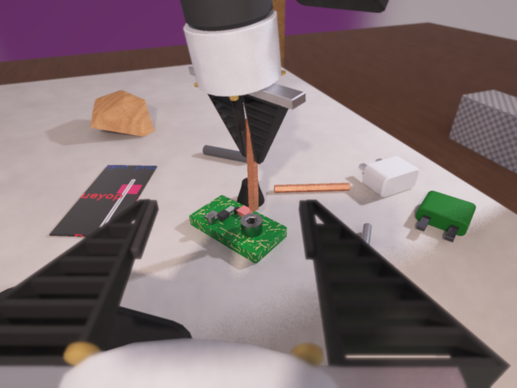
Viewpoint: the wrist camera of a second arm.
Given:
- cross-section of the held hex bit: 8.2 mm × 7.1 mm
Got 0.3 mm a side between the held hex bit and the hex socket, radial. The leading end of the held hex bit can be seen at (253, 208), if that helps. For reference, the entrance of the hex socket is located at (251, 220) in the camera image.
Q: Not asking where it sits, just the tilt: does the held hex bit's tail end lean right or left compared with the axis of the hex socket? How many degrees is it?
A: 0°

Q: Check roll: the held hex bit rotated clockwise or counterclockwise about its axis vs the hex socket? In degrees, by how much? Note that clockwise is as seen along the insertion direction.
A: Unclear from this view: somewhere between 18° clockwise and 19° counterclockwise. I'd look again from closer, or from another side.

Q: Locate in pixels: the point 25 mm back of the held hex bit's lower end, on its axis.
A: (252, 182)

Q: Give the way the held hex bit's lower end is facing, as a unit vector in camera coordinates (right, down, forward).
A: [0.02, 0.82, 0.57]

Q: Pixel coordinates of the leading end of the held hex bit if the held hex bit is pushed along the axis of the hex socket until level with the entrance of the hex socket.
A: (254, 218)
